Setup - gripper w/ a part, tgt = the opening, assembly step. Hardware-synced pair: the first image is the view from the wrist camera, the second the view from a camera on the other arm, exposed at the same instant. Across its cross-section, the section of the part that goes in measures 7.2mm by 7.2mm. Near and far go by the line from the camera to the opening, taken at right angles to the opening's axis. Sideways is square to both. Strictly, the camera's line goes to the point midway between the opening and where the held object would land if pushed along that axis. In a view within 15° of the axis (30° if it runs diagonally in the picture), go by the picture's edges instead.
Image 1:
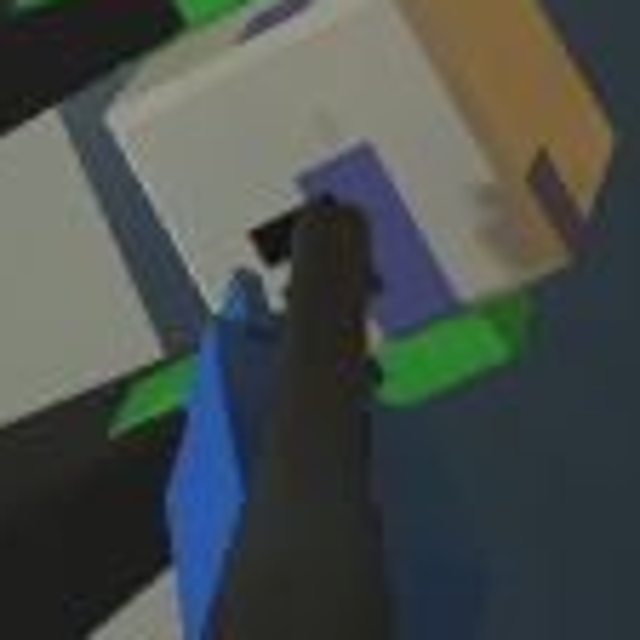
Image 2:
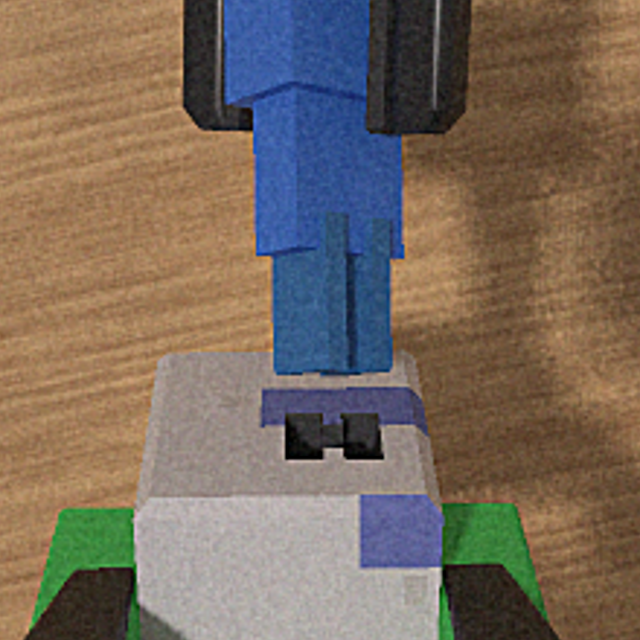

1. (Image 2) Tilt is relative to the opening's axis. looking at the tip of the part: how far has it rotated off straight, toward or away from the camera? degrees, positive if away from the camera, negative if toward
-31°
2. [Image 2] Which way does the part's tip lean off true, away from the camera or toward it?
Toward
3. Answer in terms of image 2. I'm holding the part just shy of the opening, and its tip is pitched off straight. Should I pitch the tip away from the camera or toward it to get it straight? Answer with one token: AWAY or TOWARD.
AWAY
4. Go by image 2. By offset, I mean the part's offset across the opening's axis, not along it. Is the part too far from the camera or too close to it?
Too close to the camera, by 2.1 mm.
